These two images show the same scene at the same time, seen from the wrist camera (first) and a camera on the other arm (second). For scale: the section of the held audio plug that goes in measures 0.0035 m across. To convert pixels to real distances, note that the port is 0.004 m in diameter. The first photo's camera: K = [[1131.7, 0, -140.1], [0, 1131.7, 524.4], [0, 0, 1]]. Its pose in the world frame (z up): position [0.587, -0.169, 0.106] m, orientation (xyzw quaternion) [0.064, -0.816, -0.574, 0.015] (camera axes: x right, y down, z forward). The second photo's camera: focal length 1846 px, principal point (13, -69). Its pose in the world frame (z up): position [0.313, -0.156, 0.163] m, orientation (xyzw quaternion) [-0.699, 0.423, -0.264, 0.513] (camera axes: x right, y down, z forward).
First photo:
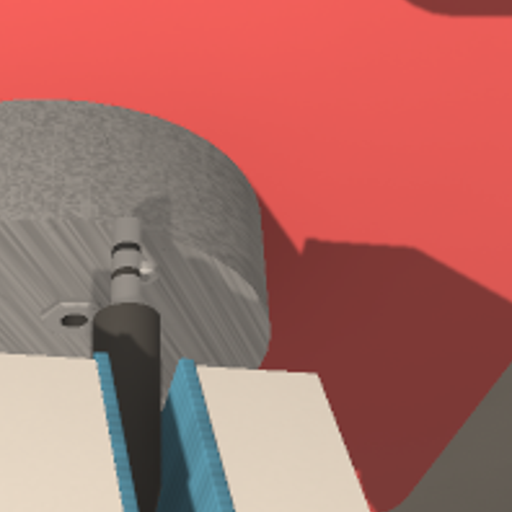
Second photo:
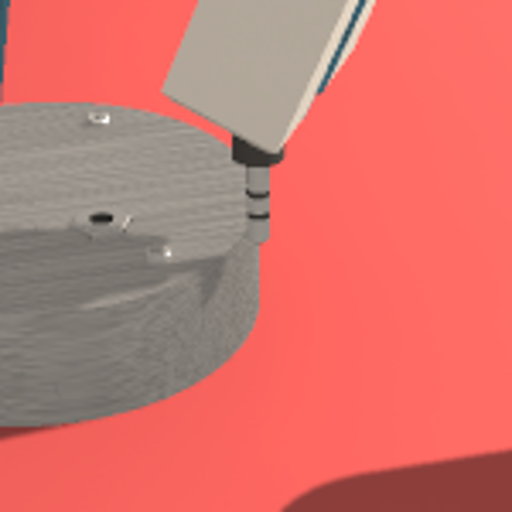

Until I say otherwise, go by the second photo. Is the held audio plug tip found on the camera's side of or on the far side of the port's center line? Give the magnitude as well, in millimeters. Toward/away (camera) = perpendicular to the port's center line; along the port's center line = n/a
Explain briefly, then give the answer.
The second photo: leading end at (258, 239), port at (101, 218)
The first photo: leading end at (126, 221), port at (73, 320)
Let g be the gap along the axis, d the offset away from the second photo's camera, and s the offset to the right in the second photo
s ≈ 24.4 mm
In the second photo it looks -4.4 mm out along the axis: 0.88 g + 0.48 d - 0.02 s = -4.4
In the first photo it looks 6.6 mm across the axis (right is positive): -0.99 d - 0.16 s = 6.6
Solving: g = 1.3 mm, d = -10.6 mm
So: camera's side, 10.6 mm
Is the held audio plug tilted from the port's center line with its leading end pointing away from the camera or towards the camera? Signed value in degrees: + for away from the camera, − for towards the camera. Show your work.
Leading end at (258, 239)
10 mm back along its center line: (258, 180)
If it were straight, that would be at (257, 181)
The difference has a component of 1.0 px away from the camera
At about 3.1 px/mm, that's 1.0 / 3.1 = 0.3 mm
Its back end leans asin(0.3 / 10) = 2° that way, so its leading end points towards the camera
So: -2
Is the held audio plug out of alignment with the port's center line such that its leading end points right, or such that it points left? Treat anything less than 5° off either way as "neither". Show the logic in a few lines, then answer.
Leading end at (258, 239)
10 mm back along its center line: (258, 180)
If it were straight, that would be at (257, 181)
The difference has a component of 1.1 px right
At about 6.64 px/mm, that's 1.1 / 6.64 = 0.2 mm
Its back end leans asin(0.2 / 10) = 1° that way, so its leading end points left
So: neither
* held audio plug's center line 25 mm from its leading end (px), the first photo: (125, 403)
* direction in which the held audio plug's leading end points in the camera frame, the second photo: [0.05, 0.95, 0.31]
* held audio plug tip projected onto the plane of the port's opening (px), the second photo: (258, 247)
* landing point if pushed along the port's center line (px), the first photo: (126, 212)
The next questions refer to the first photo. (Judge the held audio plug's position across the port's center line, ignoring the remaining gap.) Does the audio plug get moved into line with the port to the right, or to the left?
left
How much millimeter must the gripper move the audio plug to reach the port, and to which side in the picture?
7.2 mm to the left
